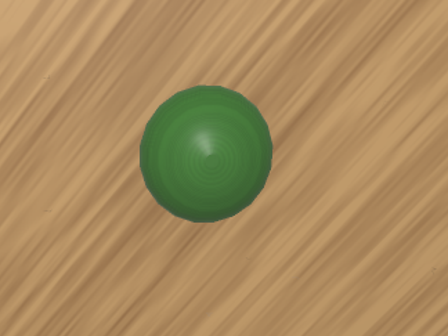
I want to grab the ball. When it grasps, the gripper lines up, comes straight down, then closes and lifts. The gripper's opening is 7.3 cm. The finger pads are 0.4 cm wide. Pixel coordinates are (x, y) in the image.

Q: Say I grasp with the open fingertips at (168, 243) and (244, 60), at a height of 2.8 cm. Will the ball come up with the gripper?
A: Yes.
